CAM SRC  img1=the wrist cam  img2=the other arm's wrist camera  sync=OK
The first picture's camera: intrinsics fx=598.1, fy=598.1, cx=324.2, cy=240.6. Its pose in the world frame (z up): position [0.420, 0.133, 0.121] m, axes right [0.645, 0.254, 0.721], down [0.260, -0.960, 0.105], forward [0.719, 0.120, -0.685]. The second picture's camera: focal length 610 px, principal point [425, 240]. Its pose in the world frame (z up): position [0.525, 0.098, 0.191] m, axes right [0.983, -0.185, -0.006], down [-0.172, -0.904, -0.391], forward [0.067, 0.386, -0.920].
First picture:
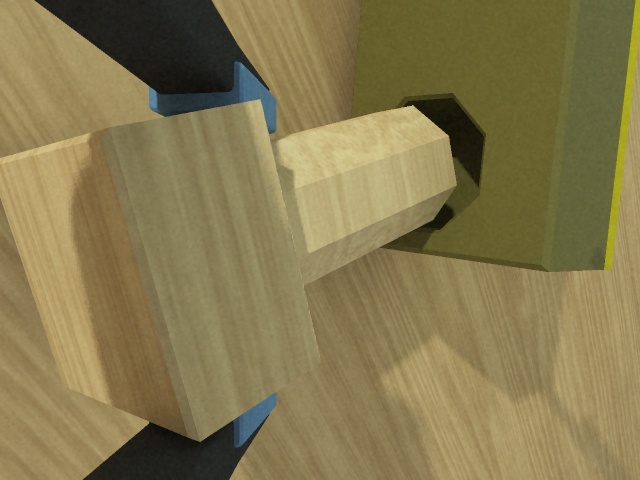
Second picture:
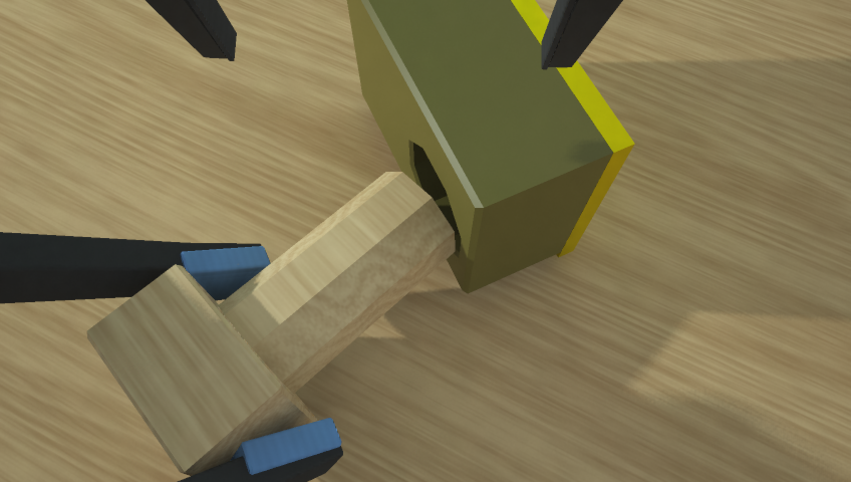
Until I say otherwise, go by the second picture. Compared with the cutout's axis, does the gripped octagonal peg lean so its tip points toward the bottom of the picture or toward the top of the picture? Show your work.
Tip at [420, 211]
50 mm back along its center line: [285, 324]
If it were straight, that would be at [258, 279]
The difference has a component of 51.2 px toward the bottom of the picture
At about 3.63 px/mm, that's 51.2 / 3.63 = 14.1 mm
Its tail end leans asin(14.1 / 50) = 16° that way, so its tip points toward the top of the picture
Answer: Up
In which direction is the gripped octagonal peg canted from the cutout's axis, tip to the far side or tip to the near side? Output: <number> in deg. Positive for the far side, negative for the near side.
9
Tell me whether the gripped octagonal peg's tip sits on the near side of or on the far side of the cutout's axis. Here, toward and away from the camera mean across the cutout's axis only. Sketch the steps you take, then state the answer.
The second picture: tip at [420, 211], cutout at [433, 199]
The first picture: tip at [403, 166], cutout at [421, 163]
Let g be the gap along the axis, d the offset away from the second picture's camera, and s the offset downward in the second picture
s ≈ 1.9 mm
In the second picture it looks 4.9 mm out along the axis: 0.98 g + 0.2 d = 4.9
In the first picture it looks 4.1 mm out along the axis: 0.58 g + 0.79 d + 0.23 s = 4.1
Solving: g = 4.8 mm, d = 1.1 mm
Answer: Far side
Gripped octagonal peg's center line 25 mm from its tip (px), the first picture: [339, 190]
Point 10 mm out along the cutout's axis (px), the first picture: [397, 158]
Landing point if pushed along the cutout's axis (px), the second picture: [435, 205]
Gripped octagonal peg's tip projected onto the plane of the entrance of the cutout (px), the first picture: [414, 168]
